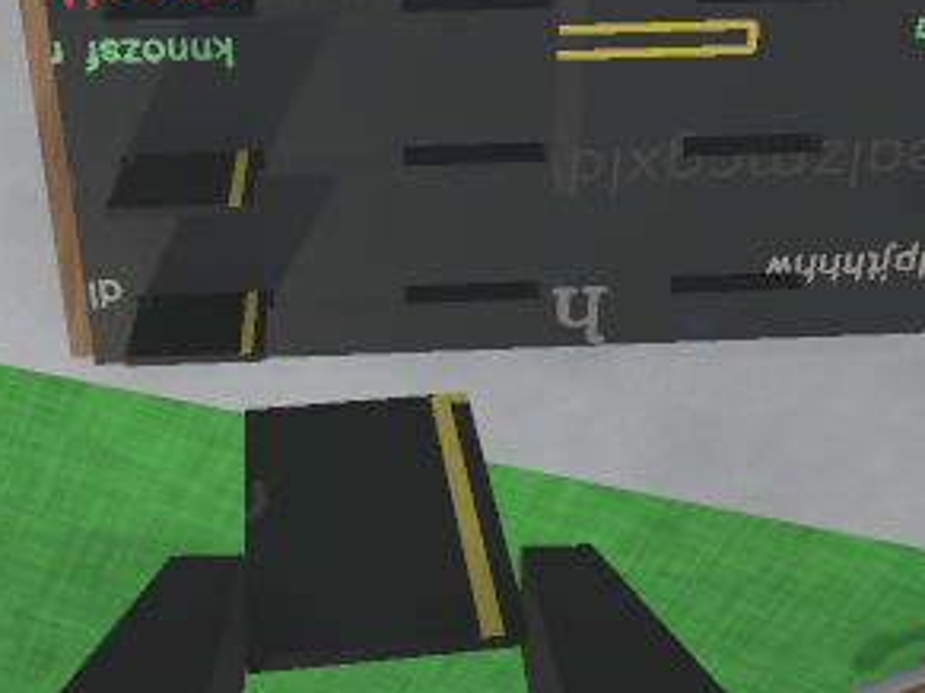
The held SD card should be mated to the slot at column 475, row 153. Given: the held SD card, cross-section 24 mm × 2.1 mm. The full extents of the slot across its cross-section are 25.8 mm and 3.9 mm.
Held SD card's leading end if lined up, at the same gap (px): [564, 472]
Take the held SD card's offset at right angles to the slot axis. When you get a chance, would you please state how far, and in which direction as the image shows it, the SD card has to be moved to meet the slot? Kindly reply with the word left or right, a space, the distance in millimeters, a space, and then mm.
right 21.4 mm
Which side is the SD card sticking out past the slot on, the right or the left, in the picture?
left
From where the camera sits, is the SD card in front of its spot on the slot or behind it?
in front
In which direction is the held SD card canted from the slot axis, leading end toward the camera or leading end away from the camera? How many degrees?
Toward, 5°
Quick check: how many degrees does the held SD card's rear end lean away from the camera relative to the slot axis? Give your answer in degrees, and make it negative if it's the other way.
5
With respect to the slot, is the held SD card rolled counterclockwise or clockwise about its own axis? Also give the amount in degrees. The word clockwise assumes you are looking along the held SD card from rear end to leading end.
0°
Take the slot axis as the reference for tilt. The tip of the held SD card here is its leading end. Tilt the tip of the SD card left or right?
Right
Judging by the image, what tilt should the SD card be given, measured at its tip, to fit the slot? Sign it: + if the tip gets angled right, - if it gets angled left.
3°
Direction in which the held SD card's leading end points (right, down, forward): [-0.11, -0.47, 0.87]
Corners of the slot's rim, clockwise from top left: [403, 146], [547, 141], [546, 161], [404, 166]
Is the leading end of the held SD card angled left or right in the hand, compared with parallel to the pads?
Left
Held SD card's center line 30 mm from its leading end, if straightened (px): [364, 616]
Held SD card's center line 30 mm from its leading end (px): [386, 634]
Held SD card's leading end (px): [356, 407]
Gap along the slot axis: 88.6 mm
